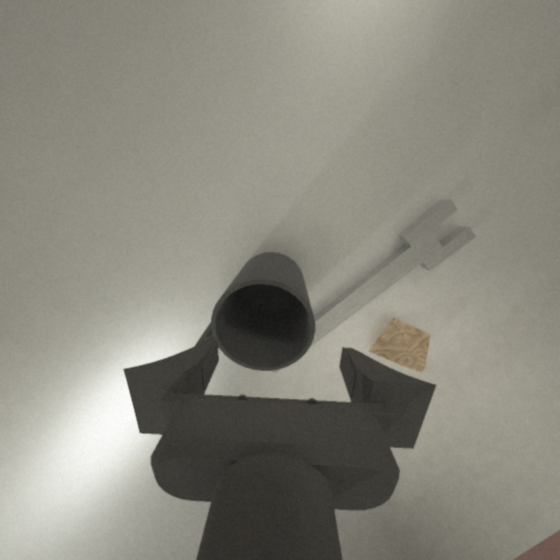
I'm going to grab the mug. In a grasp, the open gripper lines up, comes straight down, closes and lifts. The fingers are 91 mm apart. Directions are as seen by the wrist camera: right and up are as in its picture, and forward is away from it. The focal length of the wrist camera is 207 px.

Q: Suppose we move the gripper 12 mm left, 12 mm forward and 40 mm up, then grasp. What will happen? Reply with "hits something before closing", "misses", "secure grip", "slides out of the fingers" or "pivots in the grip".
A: secure grip

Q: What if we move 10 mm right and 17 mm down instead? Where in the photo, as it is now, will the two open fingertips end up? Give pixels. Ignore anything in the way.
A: (232, 373) and (354, 379)

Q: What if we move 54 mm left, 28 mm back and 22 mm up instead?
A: (116, 330) and (264, 337)

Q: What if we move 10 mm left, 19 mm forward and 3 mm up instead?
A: (213, 339) and (322, 345)

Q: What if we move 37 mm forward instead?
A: (230, 337) and (328, 341)

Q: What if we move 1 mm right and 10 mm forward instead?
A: (223, 346) and (338, 352)

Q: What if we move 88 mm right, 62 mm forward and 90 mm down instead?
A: (320, 416) and (407, 421)
